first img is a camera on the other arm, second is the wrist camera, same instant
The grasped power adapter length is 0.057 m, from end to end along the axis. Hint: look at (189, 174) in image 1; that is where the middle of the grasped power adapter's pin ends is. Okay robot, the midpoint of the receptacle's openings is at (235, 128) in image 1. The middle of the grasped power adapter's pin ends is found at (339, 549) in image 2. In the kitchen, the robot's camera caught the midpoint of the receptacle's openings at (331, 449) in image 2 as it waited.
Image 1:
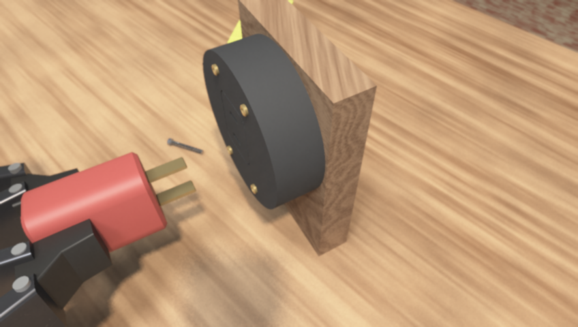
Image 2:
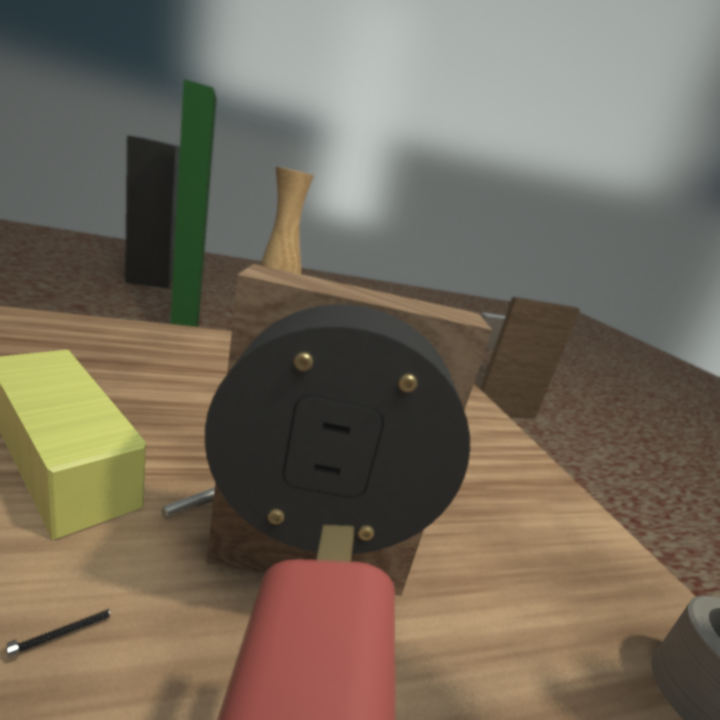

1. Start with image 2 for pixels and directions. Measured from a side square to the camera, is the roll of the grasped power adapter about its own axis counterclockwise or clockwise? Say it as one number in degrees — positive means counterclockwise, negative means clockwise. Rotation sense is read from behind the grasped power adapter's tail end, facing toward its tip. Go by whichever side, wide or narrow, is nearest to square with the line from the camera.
7
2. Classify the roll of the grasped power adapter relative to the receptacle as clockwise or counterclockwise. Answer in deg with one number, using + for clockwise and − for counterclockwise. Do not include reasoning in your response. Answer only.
-12
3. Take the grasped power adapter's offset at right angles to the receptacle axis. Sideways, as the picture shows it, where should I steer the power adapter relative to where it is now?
Further left
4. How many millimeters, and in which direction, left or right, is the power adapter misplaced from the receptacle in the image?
4.6 mm, right
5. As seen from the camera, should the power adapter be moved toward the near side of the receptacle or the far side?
near
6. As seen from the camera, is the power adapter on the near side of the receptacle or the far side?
far
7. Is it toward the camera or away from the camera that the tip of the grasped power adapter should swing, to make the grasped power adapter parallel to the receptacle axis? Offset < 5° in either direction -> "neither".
neither
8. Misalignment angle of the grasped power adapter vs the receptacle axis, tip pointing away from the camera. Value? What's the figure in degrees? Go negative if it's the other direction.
-1
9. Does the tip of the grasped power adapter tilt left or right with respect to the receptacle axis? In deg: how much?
right, 2°
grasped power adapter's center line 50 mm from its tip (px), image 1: (61, 226)
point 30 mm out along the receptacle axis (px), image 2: (318, 535)
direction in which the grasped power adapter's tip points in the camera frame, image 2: [0.05, -0.39, 0.92]
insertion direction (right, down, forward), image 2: [0.01, -0.37, 0.93]
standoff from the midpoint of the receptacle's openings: 23.6 mm
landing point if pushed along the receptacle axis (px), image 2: (345, 481)
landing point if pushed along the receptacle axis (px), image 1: (243, 151)
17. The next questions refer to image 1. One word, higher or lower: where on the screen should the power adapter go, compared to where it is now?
higher
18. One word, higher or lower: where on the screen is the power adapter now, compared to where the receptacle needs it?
lower
